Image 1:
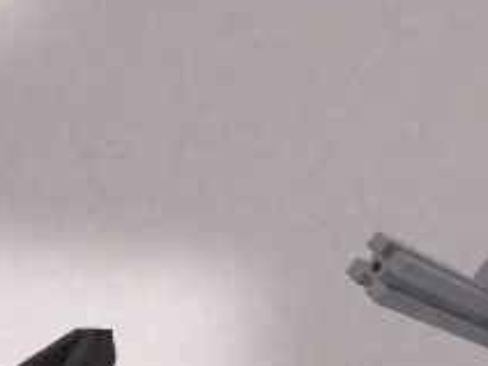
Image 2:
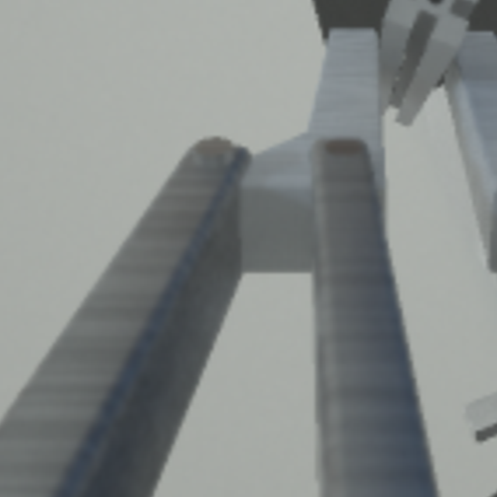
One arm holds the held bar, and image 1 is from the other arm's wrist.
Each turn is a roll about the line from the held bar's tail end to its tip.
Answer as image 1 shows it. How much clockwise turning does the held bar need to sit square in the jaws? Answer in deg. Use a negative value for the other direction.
22

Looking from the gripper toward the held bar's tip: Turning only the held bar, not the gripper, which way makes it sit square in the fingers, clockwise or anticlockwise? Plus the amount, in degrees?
22° anticlockwise
